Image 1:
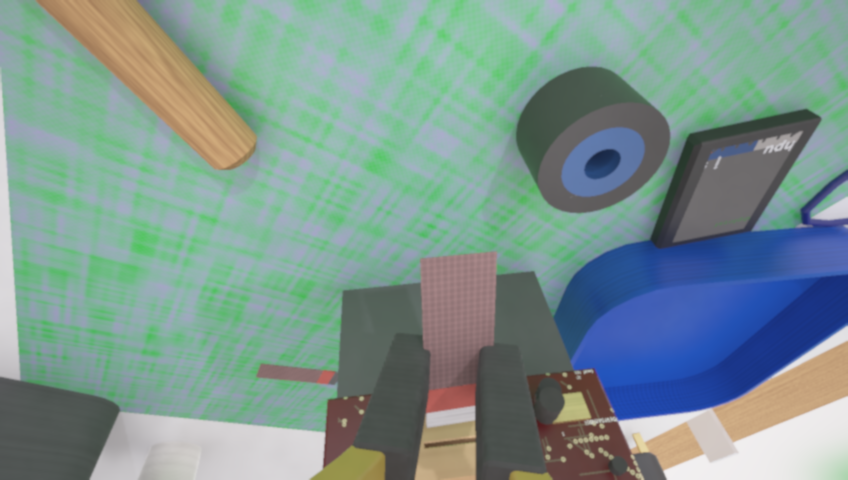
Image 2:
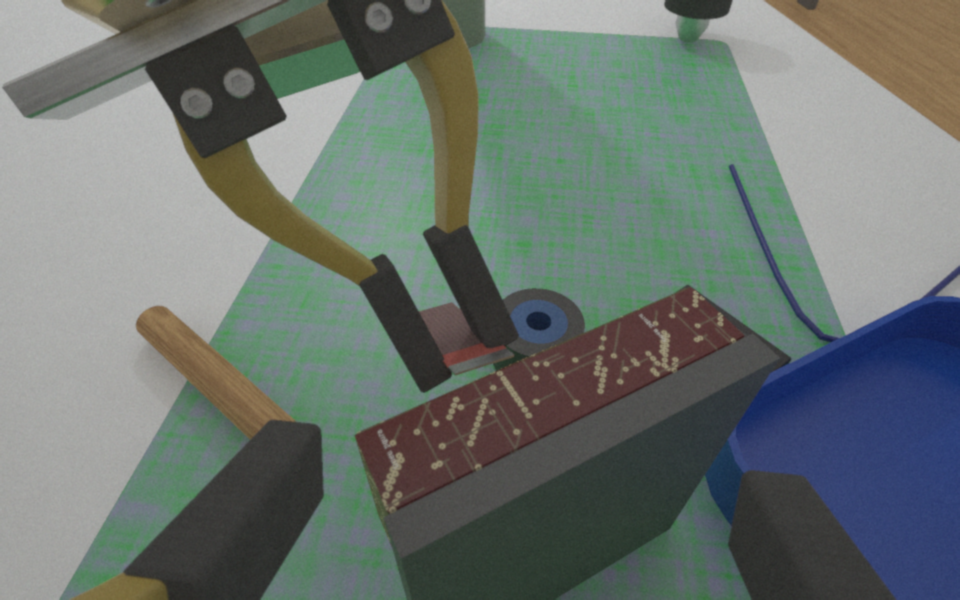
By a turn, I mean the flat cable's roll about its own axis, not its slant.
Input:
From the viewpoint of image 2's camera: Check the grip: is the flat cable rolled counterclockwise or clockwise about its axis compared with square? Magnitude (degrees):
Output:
Clockwise, 17°
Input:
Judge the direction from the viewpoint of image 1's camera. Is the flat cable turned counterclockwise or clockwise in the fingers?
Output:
Counterclockwise
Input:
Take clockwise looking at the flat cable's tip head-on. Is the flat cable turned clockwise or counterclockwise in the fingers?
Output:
Clockwise
